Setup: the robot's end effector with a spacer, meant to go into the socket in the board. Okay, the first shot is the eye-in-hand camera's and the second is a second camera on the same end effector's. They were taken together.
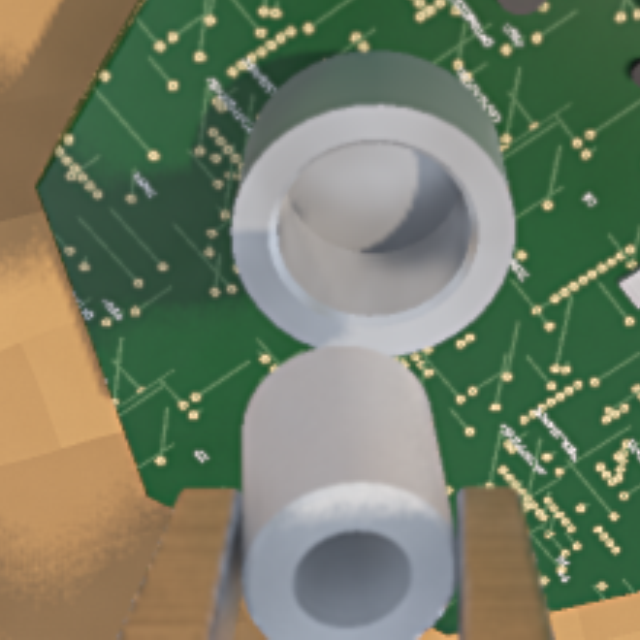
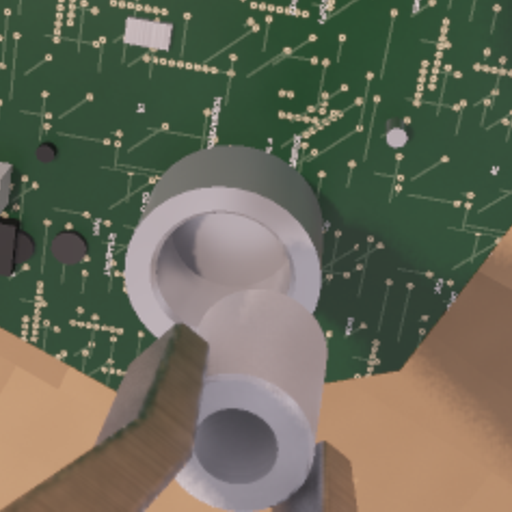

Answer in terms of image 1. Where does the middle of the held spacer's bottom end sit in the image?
(337, 427)
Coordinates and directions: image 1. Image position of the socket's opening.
(374, 235)
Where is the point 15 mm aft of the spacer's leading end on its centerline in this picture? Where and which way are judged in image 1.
(348, 536)
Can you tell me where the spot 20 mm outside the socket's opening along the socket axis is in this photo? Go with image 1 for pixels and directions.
(374, 337)
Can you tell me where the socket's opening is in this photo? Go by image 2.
(222, 277)
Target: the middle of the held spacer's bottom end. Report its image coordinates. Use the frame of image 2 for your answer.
(260, 350)
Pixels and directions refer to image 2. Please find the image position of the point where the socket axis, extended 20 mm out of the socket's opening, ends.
(204, 353)
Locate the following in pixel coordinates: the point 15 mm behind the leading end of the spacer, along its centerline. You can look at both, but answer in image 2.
(242, 419)
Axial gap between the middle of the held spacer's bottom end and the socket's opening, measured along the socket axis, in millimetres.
23.1 mm
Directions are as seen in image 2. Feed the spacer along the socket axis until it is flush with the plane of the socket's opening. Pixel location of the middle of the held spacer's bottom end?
(273, 262)
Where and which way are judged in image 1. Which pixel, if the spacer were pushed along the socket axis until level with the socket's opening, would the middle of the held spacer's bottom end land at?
(342, 297)
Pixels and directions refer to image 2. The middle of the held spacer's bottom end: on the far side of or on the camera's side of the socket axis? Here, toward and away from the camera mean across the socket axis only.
Camera's side
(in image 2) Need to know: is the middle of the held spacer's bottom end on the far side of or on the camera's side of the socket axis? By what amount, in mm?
4.3 mm to the camera's side
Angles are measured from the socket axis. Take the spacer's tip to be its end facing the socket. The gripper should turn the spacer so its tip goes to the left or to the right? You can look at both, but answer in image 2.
So the tip goes to the left.
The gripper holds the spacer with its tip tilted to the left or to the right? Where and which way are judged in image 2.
The tip is tilted to the right.
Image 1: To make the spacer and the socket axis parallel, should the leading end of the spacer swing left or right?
Right
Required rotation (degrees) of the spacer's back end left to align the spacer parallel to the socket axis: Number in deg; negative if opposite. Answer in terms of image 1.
+5
